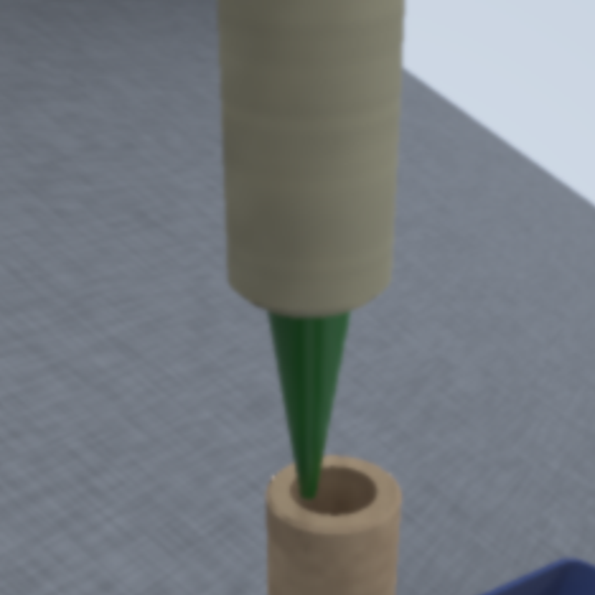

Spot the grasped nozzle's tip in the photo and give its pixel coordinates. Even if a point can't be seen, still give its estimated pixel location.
(307, 494)

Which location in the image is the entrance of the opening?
(333, 490)

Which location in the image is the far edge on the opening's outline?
(333, 465)

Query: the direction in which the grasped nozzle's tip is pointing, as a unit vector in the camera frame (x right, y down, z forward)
[0.02, 0.81, 0.58]

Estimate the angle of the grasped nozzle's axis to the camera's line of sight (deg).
55

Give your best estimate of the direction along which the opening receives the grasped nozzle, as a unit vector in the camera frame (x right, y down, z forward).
[0.02, 0.81, 0.58]

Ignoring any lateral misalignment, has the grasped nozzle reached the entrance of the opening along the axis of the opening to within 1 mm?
Yes

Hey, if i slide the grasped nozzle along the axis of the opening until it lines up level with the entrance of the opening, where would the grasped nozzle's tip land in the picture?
(307, 496)

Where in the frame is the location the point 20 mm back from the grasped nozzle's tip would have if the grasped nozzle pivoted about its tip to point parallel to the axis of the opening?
(309, 292)

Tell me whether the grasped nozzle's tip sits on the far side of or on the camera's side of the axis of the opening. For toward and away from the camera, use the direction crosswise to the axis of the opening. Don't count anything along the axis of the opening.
Camera's side

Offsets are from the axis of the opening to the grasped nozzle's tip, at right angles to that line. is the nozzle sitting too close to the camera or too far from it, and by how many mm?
too close to the camera, 1.1 mm

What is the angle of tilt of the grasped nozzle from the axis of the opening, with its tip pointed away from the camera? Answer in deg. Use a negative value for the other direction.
0

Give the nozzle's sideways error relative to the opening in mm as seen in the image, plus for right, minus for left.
-2.3 mm

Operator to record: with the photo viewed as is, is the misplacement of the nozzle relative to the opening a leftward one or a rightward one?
Leftward
